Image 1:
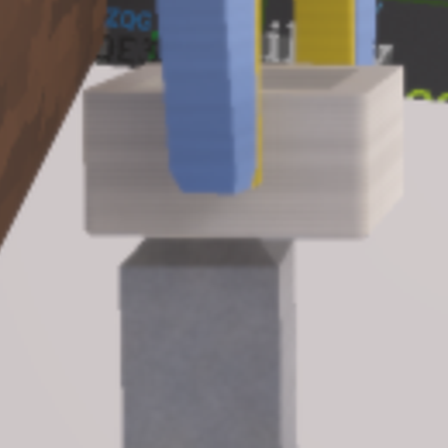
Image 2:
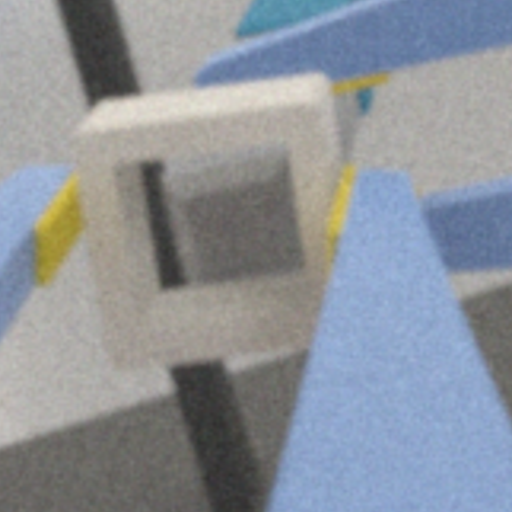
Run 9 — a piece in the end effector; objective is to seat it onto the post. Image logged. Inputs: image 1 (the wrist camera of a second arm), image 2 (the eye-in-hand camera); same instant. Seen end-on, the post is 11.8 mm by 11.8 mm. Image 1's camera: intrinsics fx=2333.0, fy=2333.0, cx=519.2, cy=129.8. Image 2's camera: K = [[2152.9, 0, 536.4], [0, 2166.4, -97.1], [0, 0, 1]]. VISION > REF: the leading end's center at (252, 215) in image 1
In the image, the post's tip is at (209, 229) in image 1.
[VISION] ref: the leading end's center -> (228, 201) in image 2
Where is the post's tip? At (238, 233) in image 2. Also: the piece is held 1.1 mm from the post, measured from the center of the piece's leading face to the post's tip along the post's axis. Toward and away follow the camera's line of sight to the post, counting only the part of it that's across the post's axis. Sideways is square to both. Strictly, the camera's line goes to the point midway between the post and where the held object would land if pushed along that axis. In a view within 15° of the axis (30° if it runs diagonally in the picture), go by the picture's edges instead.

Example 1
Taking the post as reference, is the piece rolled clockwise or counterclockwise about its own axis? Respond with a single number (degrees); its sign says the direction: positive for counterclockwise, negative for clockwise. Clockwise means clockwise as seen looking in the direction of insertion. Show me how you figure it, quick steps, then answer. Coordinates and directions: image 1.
Across its leading end, its midline runs from (118, 213) to (387, 217)
Matched to the post, that would run from (115, 215) to (388, 215)
So it's rolled about 5° clockwise
Final answer: -5

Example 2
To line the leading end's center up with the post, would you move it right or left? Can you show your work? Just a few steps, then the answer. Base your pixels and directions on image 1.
Leading end at (252, 215), post at (209, 229)
Gap along the axis ≈ 1.1 mm
Pushed straight on, it lands at (252, 229)
Its miss has a component of 43.2 px right
Scale that way ≈ 13.23 px/mm
Offset = 43.2 / 13.23 = 3.3 mm
Final answer: Left

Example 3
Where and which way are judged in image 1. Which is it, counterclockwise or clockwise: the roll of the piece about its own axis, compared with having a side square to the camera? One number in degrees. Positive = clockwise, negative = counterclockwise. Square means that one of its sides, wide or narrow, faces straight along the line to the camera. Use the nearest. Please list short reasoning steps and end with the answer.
Across its leading end, its midline runs from (118, 213) to (387, 217)
Square to the camera, that would run from (114, 217) to (388, 212)
So it's rolled about 11° clockwise
Final answer: +11

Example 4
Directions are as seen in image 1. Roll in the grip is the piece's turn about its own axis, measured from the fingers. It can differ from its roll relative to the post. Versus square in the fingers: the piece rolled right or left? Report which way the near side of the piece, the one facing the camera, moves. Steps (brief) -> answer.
Across its leading end, its midline runs from (118, 213) to (387, 217)
Square in the fingers, that would run from (124, 210) to (383, 220)
So it's rolled about 8° right
Final answer: Right
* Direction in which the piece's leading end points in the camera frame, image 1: [0.00, 0.99, 0.13]
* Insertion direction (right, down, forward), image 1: [0.00, 0.99, 0.13]
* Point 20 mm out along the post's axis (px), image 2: (207, 310)
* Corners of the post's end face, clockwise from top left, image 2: (182, 199), (272, 179), (294, 267), (203, 286)
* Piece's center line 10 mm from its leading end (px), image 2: (213, 236)
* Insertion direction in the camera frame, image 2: [-0.02, -0.15, 0.99]
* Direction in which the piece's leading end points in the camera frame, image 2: [-0.02, -0.15, 0.99]
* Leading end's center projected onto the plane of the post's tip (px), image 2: (230, 198)
